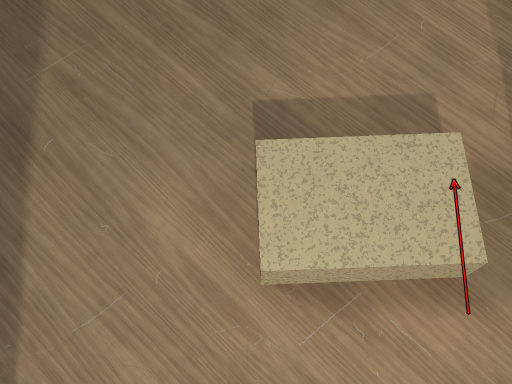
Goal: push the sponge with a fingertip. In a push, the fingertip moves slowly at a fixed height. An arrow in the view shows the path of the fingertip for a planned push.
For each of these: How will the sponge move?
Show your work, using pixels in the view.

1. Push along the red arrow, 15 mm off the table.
Center of mass: (360, 208)
Path: (468, 313) to (453, 180)
Looking along the push, its line passes 49 mm right of the center of mass.
Pushing on the right turns it counterclockwise.
Answer: It slides, and turns counterclockwise by about 35° (seen from above).
